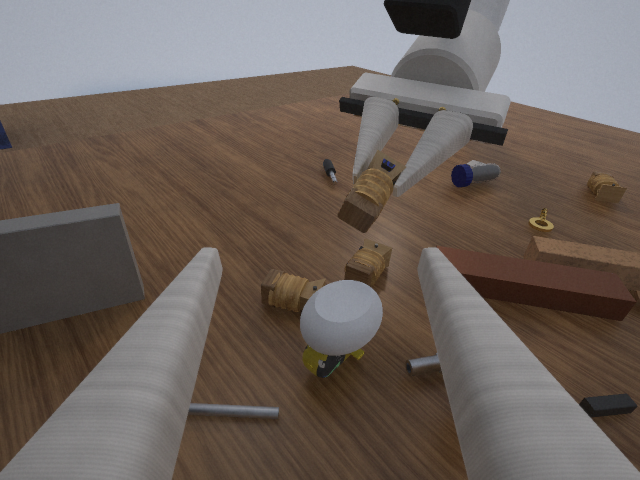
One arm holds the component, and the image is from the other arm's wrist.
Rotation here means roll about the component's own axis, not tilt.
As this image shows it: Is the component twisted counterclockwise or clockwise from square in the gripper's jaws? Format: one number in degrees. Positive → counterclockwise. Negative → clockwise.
-22
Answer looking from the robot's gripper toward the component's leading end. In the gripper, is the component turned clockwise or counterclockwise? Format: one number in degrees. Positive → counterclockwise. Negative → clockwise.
+22
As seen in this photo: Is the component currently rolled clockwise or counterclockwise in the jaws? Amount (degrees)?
Clockwise, 22 deg
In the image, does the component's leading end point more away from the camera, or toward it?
Toward
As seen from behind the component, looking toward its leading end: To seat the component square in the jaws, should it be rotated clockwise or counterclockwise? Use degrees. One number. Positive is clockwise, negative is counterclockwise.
+22
